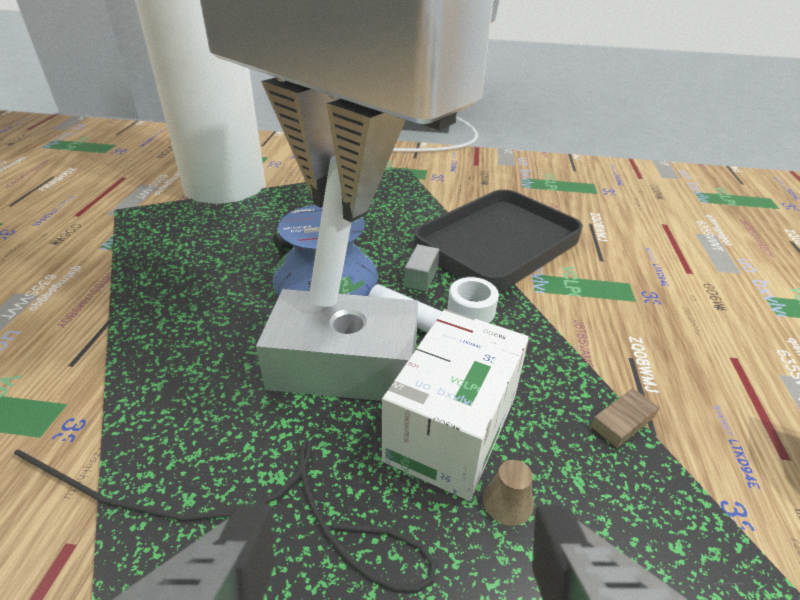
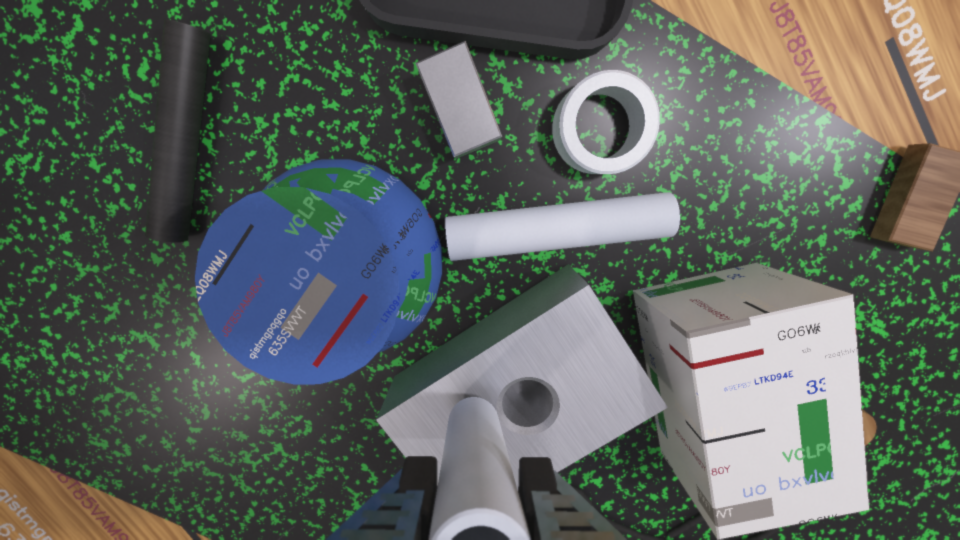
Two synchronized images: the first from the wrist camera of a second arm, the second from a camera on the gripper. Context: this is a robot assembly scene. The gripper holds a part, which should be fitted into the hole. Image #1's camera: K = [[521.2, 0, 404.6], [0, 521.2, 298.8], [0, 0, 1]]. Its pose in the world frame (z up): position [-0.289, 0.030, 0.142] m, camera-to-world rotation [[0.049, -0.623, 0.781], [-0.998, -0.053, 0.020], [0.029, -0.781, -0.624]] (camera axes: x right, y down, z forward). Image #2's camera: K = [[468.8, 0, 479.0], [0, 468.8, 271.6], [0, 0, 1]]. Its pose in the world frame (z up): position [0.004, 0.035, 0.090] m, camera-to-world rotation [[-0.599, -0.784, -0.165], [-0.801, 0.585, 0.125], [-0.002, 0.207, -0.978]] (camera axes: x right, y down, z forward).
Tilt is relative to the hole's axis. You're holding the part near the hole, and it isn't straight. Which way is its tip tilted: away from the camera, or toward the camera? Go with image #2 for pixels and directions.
away

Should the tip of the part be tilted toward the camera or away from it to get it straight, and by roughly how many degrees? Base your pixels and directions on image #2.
Toward the camera, 15.3°

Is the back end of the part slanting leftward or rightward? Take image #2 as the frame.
It slants rightward.

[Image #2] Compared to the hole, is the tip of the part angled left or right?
Left.
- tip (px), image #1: (322, 299)
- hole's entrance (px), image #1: (348, 321)
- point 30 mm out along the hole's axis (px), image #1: (345, 278)
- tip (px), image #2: (473, 422)
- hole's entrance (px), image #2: (528, 406)
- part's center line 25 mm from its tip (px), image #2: (474, 447)
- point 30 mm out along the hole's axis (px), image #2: (539, 460)
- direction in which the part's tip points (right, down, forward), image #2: [-0.02, 0.06, 1.00]
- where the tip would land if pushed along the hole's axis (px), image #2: (473, 411)
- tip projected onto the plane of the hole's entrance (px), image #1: (323, 309)
